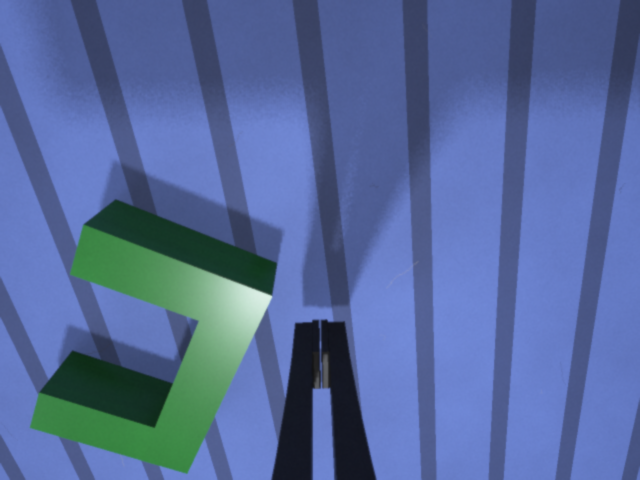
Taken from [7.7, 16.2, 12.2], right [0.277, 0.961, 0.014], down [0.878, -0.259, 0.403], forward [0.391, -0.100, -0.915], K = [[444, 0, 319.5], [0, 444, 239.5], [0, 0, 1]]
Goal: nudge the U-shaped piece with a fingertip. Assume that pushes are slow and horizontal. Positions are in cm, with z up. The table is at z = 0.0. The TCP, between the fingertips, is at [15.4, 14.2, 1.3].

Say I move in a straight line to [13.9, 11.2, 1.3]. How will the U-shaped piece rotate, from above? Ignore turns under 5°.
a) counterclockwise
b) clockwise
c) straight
a

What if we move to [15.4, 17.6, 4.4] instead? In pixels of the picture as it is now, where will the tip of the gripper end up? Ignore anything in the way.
[466, 381]

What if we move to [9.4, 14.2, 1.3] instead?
[252, 141]

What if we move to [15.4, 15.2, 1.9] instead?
[354, 338]

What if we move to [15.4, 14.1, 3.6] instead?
[316, 390]

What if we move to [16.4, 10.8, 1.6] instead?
[222, 393]

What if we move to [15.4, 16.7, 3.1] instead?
[413, 354]
